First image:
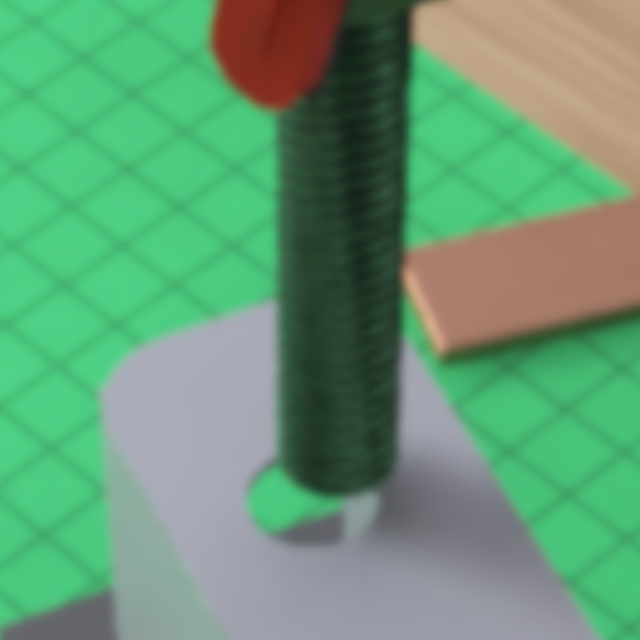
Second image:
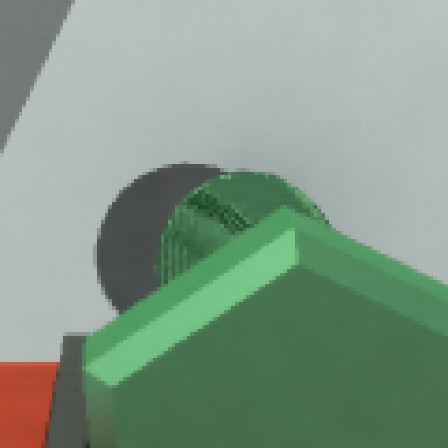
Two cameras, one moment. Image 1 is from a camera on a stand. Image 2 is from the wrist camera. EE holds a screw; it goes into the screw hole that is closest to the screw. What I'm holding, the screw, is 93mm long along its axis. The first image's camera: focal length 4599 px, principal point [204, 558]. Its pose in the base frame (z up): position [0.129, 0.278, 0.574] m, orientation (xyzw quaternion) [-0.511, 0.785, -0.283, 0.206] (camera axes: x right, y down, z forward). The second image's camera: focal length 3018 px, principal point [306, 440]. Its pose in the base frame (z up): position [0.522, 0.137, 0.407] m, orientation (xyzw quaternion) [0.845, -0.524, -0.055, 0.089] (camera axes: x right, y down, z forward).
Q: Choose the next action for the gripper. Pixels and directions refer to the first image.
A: Tilt the screw's tail end 3.1 degrees to the near side, pivoting on its tip. Move the screw 3.2 mm left and 4.0 mm to the near side. Then slide it straight in.
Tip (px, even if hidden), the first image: [337, 458]
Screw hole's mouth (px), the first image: [312, 497]
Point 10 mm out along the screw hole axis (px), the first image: [311, 444]
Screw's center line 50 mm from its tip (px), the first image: [343, 155]
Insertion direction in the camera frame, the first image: [0.03, 0.66, 0.75]
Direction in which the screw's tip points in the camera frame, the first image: [0.01, 0.69, 0.72]
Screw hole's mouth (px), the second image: [189, 257]
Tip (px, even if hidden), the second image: [247, 260]
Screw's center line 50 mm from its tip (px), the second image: [274, 356]
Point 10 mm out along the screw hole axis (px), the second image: [185, 274]
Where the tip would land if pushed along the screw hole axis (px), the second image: [247, 255]
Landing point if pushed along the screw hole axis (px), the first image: [337, 473]

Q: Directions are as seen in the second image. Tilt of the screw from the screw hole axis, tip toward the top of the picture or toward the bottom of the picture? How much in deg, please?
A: Down, 0.8 degrees

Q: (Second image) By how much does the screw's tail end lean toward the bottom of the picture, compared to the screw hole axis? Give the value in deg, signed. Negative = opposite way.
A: -0.8
